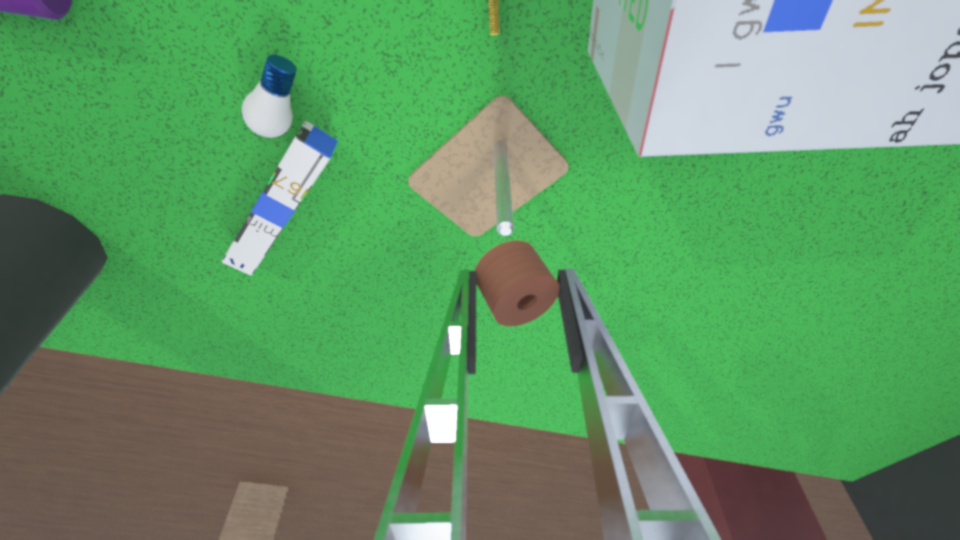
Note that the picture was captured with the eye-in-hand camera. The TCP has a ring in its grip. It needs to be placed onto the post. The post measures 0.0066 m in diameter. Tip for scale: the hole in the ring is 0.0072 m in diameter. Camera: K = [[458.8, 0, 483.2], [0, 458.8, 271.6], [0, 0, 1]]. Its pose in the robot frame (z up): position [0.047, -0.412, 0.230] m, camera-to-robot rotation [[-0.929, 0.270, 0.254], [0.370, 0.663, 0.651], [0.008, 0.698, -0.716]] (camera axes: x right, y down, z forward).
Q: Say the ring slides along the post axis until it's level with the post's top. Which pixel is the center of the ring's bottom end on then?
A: [502, 229]
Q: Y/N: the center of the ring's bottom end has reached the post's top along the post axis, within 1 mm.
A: No
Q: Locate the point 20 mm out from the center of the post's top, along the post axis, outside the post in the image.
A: [508, 267]
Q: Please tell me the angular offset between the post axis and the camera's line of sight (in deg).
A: 39
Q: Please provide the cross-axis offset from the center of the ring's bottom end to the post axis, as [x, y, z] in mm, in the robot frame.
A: [-0.8, 1.0, 0.0]
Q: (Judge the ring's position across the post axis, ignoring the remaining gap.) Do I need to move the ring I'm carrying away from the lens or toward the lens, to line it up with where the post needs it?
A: I need to move it away from the lens.
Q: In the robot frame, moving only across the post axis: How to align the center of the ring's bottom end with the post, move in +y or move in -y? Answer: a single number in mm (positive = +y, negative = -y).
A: 1.0
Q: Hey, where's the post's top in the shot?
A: [505, 231]
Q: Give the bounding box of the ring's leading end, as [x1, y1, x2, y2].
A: [473, 239, 535, 290]
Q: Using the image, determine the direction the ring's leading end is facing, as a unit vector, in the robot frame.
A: [0.33, -0.17, -0.93]
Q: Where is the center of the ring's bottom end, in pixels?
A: [505, 266]
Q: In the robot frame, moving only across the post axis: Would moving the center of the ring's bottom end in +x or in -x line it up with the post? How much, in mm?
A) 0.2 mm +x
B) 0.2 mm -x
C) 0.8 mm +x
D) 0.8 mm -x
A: D
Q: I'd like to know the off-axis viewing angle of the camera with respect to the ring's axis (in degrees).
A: 51
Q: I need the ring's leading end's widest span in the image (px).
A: 68
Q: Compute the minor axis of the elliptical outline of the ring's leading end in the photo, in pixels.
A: 42
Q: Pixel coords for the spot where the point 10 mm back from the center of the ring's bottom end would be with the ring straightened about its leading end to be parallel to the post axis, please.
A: [506, 286]
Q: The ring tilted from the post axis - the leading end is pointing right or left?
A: Left
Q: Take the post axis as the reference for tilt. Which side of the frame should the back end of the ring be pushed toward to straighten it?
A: Left
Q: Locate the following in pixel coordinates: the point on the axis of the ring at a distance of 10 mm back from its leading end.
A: [517, 286]
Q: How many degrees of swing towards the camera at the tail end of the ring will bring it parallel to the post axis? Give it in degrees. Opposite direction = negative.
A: 4
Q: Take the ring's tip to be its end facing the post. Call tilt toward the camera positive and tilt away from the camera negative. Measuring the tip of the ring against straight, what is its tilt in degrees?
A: +4°
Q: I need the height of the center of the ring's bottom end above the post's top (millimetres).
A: 19.9
